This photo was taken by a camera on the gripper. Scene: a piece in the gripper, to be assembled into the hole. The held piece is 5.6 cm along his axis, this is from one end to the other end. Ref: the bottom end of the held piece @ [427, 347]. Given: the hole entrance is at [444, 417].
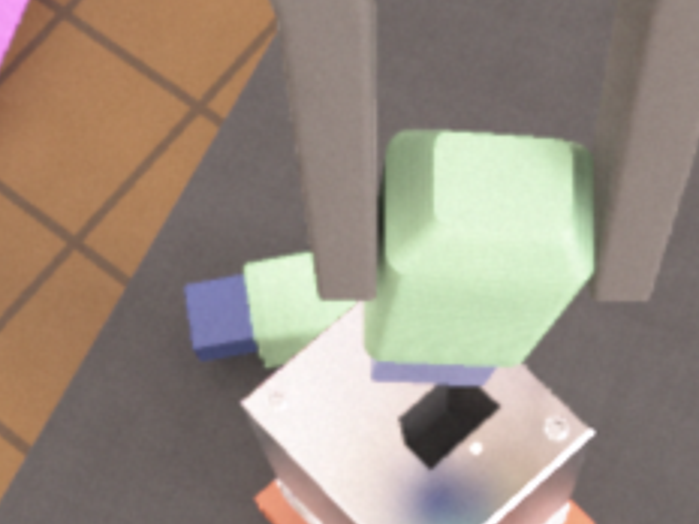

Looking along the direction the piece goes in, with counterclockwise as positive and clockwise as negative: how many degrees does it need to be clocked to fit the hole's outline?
43°
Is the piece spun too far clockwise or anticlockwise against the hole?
clockwise
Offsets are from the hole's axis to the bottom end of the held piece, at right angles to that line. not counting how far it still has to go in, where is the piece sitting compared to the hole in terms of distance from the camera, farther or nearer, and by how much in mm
nearer, 1.9 mm
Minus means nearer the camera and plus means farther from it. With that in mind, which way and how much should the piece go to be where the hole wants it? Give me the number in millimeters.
+1.9 mm
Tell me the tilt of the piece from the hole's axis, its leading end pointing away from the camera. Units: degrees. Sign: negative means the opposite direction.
10
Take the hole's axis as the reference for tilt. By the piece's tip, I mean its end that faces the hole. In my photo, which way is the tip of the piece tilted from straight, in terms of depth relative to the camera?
Away from the camera
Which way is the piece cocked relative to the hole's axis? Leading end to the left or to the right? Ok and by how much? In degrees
10° left
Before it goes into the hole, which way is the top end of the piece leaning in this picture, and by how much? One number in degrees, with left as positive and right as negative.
-10°
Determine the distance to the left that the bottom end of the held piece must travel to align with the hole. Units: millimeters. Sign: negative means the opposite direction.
-2.8
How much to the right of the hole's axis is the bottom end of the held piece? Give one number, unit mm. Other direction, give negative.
-2.8
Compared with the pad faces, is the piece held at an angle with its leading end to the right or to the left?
left
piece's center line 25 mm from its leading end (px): [453, 290]
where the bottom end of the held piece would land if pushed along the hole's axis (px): [430, 427]
